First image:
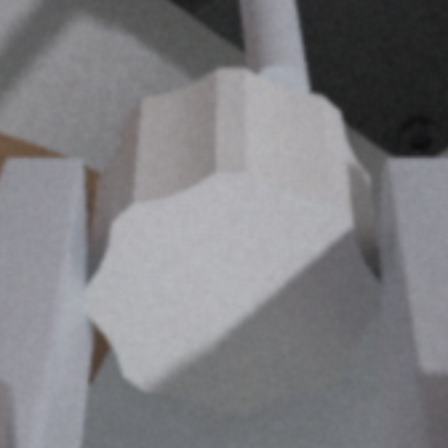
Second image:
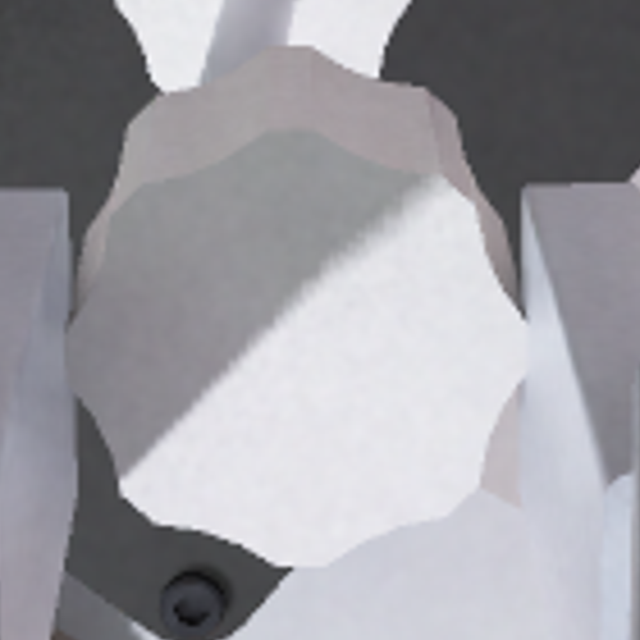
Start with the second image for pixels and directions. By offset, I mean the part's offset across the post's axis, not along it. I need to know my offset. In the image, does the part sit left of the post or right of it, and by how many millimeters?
Right of it, 5.5 mm
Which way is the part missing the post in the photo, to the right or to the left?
It's missing it to the right.
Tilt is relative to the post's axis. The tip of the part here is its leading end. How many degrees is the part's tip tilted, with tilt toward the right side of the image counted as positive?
-3°
